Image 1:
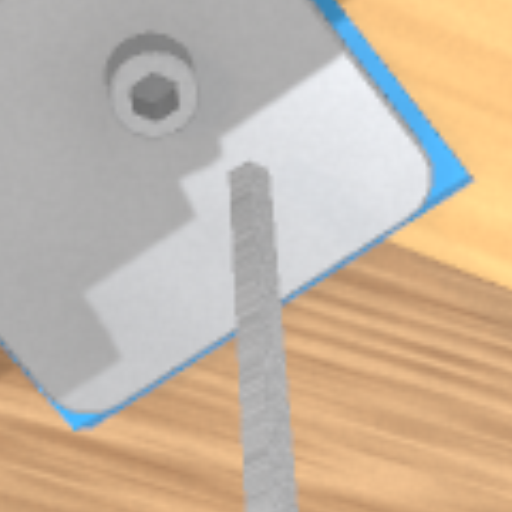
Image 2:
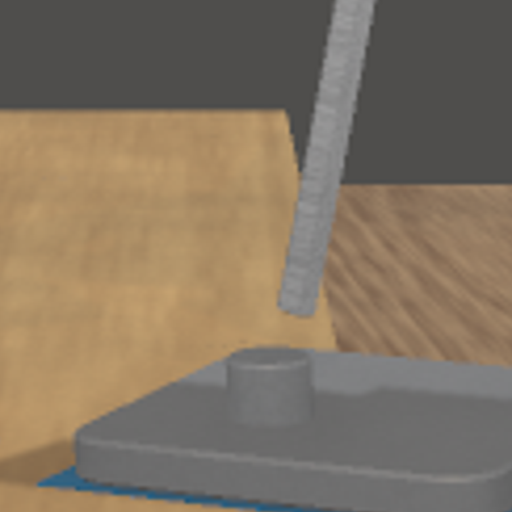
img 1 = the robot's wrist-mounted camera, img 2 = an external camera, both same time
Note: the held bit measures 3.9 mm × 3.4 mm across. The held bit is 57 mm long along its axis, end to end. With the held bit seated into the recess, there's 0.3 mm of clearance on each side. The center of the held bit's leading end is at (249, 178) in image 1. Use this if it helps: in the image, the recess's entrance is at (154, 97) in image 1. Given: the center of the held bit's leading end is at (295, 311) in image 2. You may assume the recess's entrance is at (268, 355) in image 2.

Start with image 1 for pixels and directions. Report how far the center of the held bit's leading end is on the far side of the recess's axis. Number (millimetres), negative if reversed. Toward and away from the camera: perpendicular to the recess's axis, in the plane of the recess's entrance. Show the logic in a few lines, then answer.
Image 1: leading end at (249, 178), recess at (154, 97)
Image 2: leading end at (295, 311), recess at (268, 355)
Let g be the gap along the axis, d the offset away from image 1's camera, and s the offset to the right in image 1
s ≈ 5.8 mm
In image 1 it looks 8.4 mm out along the axis: 0.36 g + 0.93 d - 0.05 s = 8.4
In image 2 it looks 4.0 mm out along the axis: 0.97 g + 0.16 d + 0.17 s = 4.0
Solving: g = 1.7 mm, d = 8.7 mm
Answer: 8.7

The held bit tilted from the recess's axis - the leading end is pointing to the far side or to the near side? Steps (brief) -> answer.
If it were straight, the held bit would be seen about 24° from end-on
It's seen about 35° from end-on
Its tail end leans 35 - 24 = 11° to the far side, so its leading end points to the near side
Answer: near side

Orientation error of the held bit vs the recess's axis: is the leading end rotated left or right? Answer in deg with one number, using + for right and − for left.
8

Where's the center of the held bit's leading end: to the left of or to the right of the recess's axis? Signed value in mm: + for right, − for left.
5.8

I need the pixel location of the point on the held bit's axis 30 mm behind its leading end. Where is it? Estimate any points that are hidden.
(265, 422)

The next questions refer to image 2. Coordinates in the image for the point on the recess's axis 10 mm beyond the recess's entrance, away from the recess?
(263, 248)

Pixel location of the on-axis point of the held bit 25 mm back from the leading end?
(345, 52)

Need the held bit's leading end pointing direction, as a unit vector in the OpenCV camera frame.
[-0.16, 0.98, 0.14]

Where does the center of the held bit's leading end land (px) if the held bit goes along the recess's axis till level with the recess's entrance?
(296, 329)

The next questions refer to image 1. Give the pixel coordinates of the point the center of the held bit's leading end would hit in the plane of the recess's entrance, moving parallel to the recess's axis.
(247, 170)

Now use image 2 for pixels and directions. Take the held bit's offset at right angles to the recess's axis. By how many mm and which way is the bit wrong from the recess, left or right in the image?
2.6 mm right

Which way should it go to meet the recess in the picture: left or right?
Left
